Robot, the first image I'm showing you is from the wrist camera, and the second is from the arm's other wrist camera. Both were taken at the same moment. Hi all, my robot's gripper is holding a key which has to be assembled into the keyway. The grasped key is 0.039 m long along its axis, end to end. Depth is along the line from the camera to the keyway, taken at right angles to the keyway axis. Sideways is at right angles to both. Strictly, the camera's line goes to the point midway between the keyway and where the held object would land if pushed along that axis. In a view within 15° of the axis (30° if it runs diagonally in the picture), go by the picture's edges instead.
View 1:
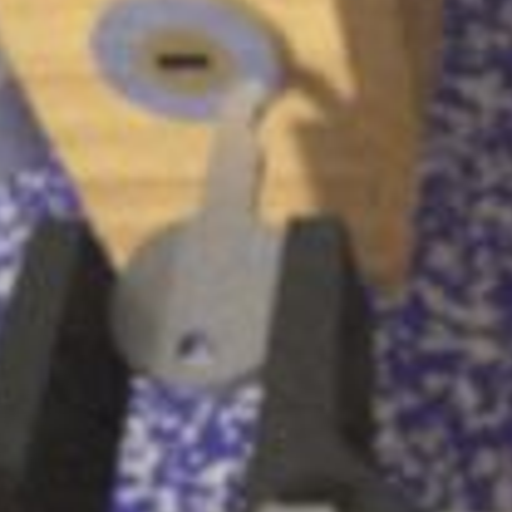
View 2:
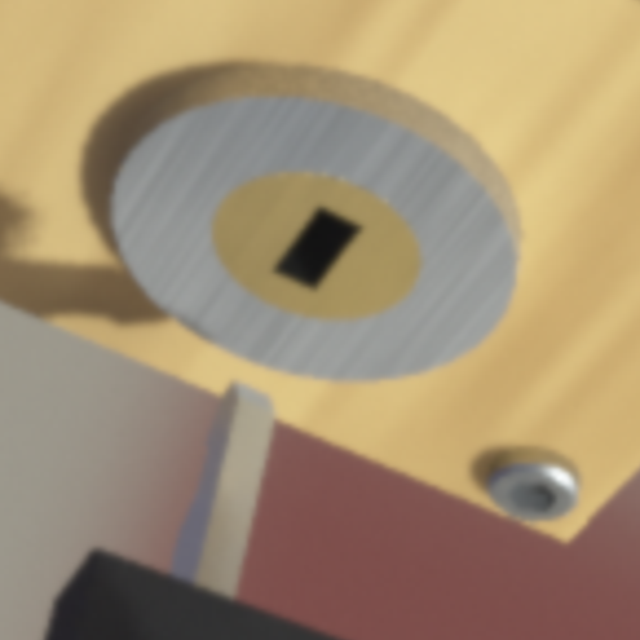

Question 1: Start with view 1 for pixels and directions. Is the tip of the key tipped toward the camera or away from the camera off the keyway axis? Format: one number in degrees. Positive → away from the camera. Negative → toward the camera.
-1

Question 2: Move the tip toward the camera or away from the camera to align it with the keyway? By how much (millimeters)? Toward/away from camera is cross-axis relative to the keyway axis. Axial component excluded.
4.1 mm away

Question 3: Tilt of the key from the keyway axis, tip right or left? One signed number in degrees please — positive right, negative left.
0

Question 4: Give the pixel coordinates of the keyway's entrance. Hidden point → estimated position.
[183, 61]

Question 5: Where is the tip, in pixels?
[254, 86]

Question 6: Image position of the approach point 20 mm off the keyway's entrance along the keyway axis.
[148, 198]

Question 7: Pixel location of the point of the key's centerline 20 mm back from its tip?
[224, 230]

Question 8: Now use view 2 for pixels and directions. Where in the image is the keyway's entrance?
[317, 248]

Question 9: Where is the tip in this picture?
[245, 395]

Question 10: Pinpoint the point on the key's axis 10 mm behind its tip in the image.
[215, 522]

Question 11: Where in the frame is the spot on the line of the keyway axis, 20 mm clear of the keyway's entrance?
[261, 510]

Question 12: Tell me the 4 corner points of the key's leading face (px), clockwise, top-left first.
[233, 379], [269, 395], [257, 411], [221, 396]

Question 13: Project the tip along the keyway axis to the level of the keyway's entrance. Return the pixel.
[257, 342]

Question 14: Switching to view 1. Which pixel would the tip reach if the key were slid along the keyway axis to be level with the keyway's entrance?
[260, 57]
